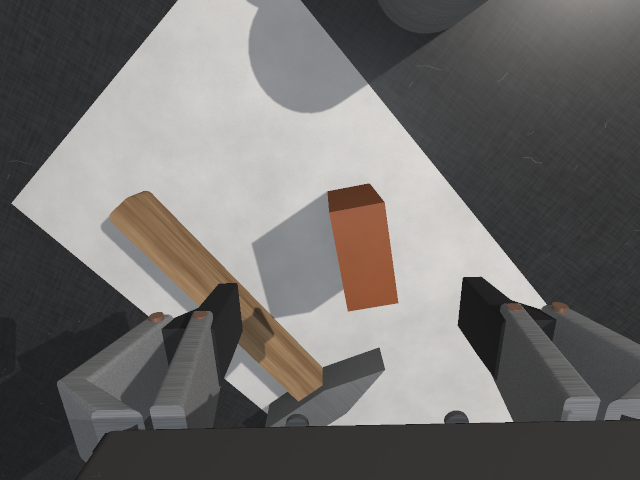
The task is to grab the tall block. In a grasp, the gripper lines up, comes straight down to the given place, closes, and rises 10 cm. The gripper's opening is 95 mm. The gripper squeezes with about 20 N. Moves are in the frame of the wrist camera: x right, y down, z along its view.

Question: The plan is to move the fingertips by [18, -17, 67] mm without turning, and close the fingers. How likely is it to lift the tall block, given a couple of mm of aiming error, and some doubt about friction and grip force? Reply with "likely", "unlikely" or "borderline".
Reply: borderline

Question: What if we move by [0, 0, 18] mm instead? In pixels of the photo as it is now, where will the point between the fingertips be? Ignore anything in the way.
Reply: [346, 298]

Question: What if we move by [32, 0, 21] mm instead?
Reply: [411, 297]
